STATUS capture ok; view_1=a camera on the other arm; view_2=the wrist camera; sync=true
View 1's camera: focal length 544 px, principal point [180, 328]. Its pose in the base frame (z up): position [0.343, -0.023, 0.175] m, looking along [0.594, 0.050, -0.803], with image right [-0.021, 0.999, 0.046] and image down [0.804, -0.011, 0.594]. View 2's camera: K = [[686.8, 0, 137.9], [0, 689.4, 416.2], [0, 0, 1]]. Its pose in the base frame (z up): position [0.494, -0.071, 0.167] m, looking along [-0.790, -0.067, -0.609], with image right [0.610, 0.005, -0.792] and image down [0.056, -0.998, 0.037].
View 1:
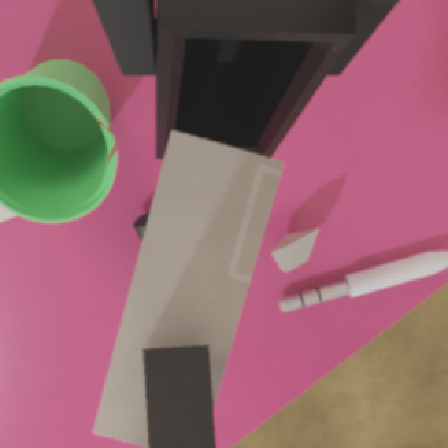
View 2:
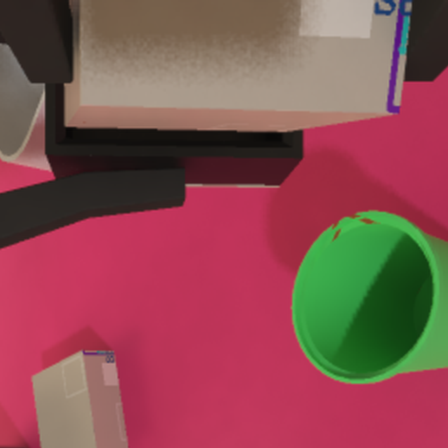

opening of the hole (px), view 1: [229, 113]
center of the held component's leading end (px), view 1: [215, 171]
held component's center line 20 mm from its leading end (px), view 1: [189, 269]
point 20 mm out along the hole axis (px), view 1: [229, 213]
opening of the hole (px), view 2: [175, 90]
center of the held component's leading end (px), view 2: [179, 82]
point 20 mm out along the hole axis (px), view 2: [182, 50]
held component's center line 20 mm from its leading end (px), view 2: [201, 68]
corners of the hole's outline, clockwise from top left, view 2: [64, 42], [287, 46], [284, 138], [64, 135]
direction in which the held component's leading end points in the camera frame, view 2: [-0.14, -0.33, 0.93]
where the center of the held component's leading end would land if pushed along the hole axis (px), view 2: [175, 103]
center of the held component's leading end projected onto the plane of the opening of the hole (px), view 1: [215, 113]

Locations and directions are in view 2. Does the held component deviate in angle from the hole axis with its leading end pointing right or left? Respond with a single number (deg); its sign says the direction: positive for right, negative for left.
-10

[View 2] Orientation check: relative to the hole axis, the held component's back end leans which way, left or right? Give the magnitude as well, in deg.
right, 10°

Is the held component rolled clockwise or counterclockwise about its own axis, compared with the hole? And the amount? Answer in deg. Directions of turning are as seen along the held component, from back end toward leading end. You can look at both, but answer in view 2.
counterclockwise, 1°

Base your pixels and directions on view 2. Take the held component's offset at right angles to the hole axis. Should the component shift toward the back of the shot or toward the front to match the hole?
Toward the back

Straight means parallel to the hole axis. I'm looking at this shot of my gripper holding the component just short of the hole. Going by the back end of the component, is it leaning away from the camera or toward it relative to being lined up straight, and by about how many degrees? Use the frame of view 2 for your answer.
Toward the camera, 14°

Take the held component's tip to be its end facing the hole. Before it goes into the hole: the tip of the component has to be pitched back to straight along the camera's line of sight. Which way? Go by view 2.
Toward the lens

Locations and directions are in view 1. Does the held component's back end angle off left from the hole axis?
yes
